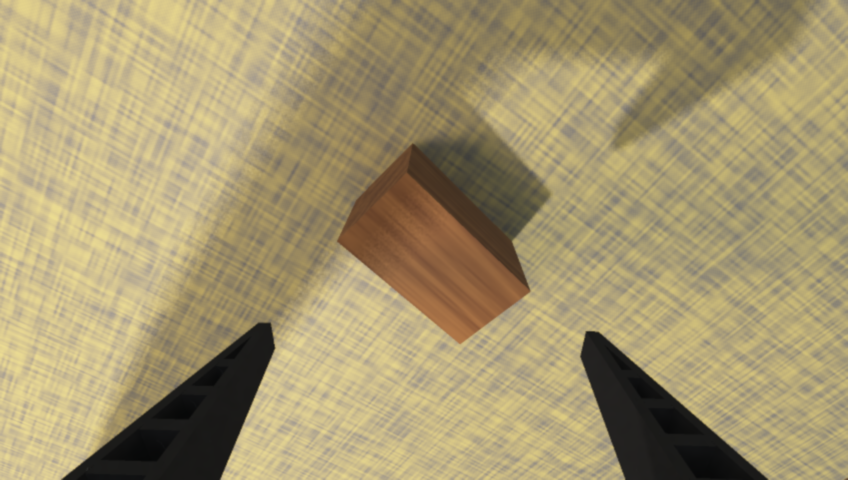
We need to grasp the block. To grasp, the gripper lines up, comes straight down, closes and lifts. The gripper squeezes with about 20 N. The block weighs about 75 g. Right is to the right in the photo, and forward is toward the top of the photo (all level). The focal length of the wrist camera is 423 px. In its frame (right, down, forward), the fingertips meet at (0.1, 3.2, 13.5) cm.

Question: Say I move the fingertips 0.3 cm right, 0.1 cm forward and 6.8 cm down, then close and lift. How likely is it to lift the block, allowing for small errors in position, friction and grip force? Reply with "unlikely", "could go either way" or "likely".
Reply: likely

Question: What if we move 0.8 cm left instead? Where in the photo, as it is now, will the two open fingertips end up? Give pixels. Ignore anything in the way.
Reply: (247, 335) and (556, 343)

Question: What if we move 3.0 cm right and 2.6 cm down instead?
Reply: (377, 292) and (643, 299)

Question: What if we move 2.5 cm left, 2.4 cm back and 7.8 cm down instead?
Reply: (284, 276) and (478, 280)

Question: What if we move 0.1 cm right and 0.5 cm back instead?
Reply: (278, 348) and (583, 356)
